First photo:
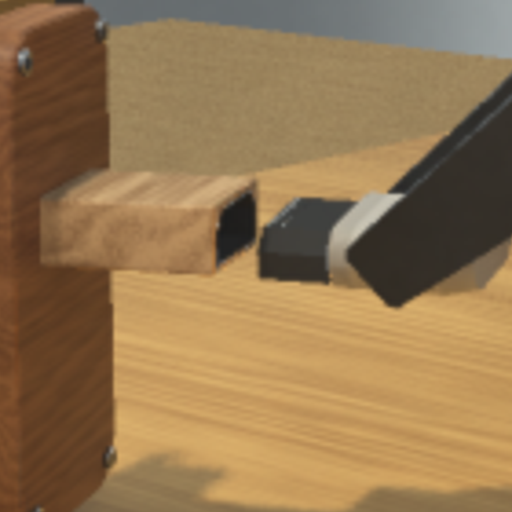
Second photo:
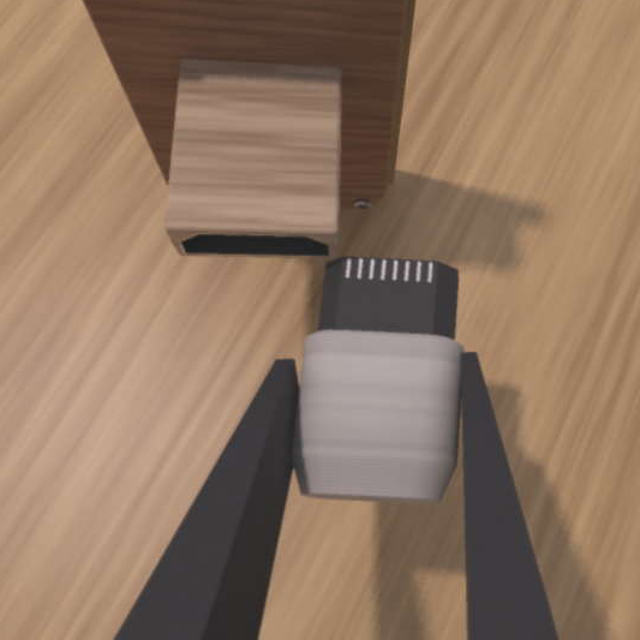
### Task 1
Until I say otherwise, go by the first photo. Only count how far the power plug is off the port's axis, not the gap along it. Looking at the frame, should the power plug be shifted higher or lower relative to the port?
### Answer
Higher
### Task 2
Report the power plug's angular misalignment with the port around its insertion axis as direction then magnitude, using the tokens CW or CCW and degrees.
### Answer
CCW 8
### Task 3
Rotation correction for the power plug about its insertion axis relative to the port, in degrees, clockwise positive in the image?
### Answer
+8
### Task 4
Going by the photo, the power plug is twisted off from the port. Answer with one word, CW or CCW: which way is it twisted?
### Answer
CCW
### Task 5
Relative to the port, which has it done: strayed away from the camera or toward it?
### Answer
away
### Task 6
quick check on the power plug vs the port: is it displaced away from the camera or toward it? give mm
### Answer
away from the camera, 24 mm
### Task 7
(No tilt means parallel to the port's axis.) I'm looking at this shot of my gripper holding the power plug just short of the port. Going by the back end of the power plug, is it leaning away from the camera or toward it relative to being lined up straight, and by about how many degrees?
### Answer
Toward the camera, 5°
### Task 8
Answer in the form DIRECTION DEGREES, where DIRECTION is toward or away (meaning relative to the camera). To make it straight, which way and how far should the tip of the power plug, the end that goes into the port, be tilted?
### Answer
toward 5
